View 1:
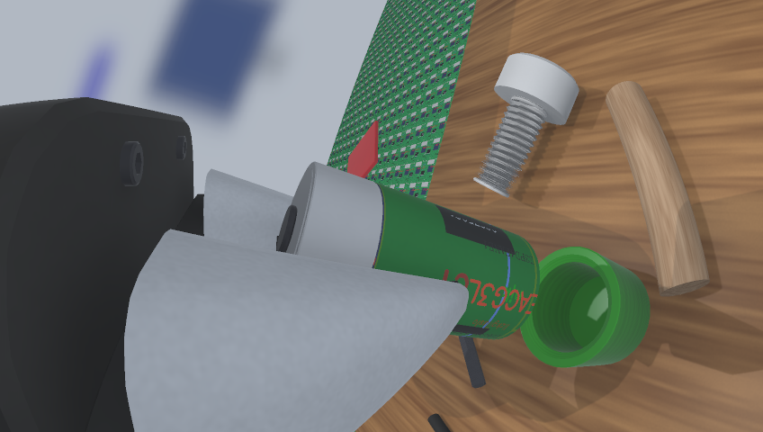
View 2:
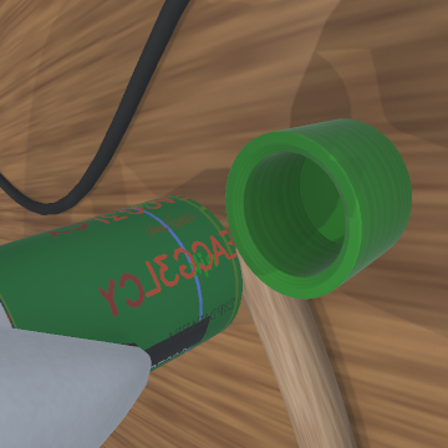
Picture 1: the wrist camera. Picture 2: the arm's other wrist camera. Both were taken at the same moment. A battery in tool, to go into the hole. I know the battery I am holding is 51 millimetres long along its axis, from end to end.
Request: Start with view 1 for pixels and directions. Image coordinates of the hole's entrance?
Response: [564, 306]
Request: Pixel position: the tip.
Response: [499, 285]
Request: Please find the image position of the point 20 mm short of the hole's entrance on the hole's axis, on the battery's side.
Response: [527, 297]
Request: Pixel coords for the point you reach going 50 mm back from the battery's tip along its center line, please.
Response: [289, 230]
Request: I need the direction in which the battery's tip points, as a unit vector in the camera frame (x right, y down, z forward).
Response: [0.88, 0.28, 0.37]
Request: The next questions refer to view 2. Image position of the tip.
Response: [185, 267]
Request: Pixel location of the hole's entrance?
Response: [286, 217]
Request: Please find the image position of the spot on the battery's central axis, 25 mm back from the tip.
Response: [67, 316]
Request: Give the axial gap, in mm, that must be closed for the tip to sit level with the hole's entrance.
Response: 32 mm
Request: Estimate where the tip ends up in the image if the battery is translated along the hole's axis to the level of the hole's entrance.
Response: [287, 223]
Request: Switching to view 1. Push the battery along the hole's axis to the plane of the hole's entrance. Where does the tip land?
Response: [565, 302]
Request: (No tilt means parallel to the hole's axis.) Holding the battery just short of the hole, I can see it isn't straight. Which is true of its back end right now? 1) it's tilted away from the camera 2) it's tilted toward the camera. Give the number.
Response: 1
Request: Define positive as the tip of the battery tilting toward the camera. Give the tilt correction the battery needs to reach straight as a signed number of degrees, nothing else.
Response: -3
